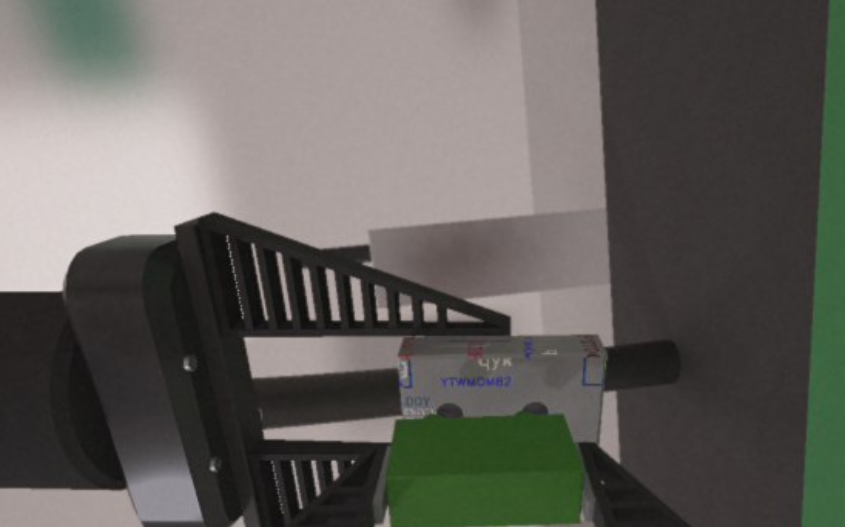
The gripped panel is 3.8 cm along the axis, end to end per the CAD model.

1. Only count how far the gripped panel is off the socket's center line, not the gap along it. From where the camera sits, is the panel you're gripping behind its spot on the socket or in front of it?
In front

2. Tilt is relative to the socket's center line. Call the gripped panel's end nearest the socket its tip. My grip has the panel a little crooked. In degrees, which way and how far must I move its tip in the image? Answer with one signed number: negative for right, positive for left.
-3°

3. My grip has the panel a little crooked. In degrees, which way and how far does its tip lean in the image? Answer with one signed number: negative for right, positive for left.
3°

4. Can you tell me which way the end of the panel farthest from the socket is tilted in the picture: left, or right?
Right

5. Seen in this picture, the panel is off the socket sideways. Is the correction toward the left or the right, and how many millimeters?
Toward the right, 3.9 mm

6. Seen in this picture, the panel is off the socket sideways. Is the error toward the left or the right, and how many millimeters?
Toward the left, 3.9 mm

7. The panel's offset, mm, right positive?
-3.9 mm
